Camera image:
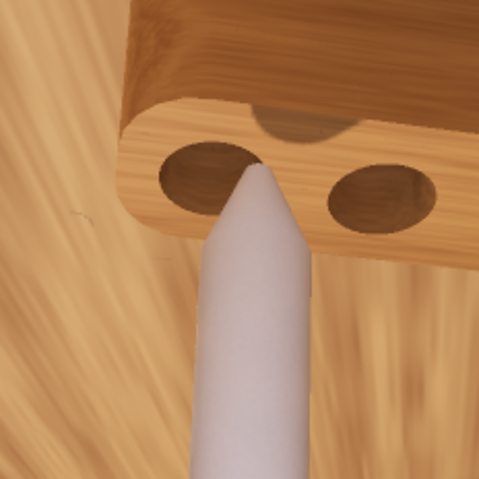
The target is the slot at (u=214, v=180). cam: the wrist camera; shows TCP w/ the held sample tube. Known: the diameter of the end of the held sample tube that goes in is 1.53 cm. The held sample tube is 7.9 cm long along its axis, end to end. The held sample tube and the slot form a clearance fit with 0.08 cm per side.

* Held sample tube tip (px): (258, 171)
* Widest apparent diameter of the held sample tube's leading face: 27 px
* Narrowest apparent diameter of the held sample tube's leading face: 16 px
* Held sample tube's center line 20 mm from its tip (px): (254, 296)
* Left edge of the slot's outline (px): (158, 179)
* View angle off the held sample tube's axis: 55°
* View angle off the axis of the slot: 50°
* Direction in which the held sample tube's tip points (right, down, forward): [0.03, -0.94, 0.34]
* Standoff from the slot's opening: 6.6 mm
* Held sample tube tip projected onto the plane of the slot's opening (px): (259, 136)
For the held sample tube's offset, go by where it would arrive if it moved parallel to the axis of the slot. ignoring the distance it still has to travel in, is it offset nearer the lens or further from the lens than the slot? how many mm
nearer the lens, 9.8 mm
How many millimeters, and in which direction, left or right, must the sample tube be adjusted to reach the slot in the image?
6.5 mm, left
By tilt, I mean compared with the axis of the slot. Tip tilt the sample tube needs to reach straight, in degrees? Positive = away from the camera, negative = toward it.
+6°
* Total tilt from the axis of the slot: 6°
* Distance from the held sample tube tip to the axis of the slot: 11.8 mm
